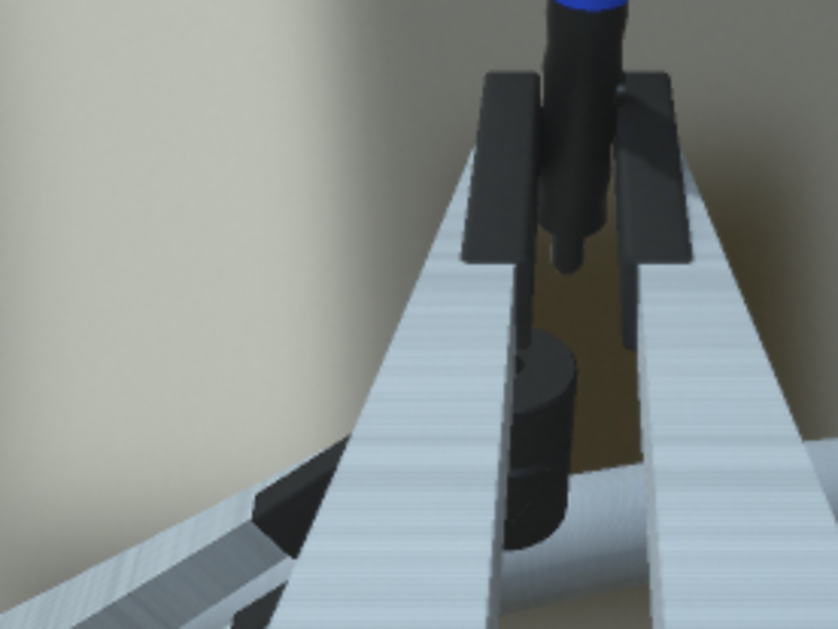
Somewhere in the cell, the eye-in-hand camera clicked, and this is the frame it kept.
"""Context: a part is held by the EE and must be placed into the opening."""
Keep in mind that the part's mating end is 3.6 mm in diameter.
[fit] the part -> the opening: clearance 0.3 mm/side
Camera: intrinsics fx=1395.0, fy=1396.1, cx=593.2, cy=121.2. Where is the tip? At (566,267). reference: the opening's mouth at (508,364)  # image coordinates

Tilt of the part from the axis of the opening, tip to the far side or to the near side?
Far side
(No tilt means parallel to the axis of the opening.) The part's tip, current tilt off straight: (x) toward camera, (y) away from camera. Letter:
y
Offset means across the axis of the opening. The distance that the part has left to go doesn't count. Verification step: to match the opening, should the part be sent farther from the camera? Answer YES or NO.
YES
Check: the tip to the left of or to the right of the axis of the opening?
Right
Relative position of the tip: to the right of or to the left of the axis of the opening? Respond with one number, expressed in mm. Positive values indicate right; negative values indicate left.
6.1
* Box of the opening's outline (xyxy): [491, 353, 524, 375]
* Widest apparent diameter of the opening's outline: 34 px
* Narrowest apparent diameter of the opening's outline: 21 px
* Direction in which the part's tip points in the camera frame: [-0.07, 0.78, 0.62]
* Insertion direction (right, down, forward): [-0.07, 0.87, 0.48]
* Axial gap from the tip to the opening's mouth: 21.5 mm
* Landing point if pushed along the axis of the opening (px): (556,418)
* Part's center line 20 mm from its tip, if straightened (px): (577,107)
